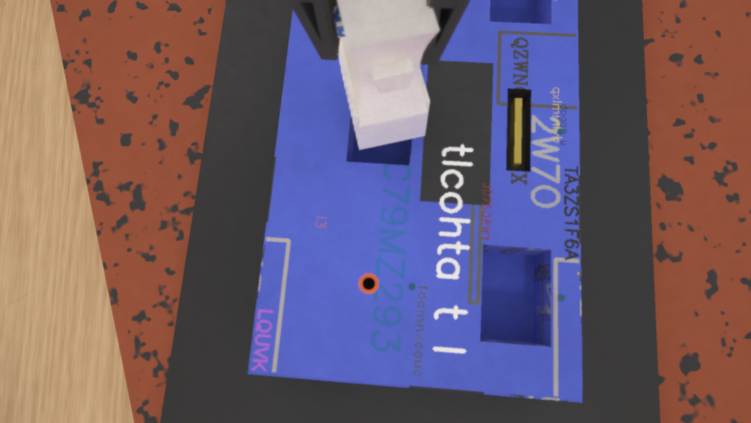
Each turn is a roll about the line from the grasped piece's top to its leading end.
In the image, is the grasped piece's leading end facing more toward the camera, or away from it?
Away

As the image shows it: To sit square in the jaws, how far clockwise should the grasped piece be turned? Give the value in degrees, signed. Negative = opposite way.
17
